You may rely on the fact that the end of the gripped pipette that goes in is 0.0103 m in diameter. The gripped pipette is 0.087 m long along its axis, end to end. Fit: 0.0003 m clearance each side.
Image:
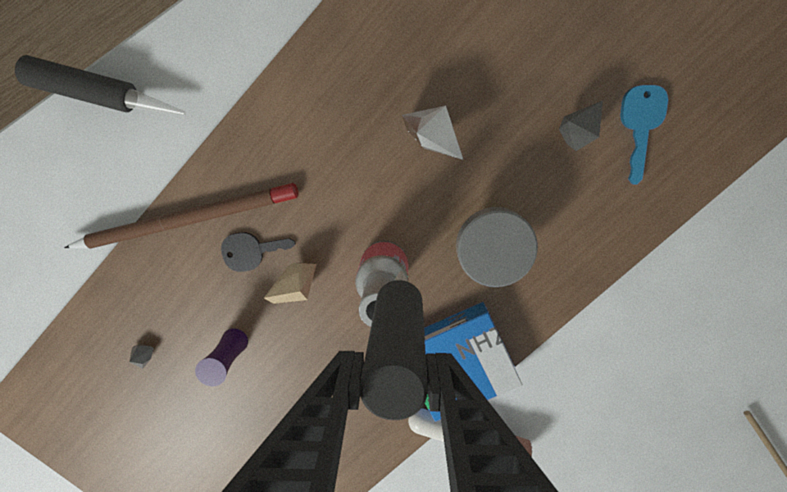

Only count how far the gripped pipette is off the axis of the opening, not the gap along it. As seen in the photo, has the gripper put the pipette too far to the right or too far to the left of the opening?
It has put it too far to the right.
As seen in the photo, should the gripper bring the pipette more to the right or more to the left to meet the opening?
It should bring it more to the left.
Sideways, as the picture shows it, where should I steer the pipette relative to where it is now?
Further left
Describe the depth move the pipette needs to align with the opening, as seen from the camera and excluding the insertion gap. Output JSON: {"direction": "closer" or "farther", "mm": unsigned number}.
{"direction": "farther", "mm": 25}
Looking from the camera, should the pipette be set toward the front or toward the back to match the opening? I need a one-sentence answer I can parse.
It should be set toward the back.
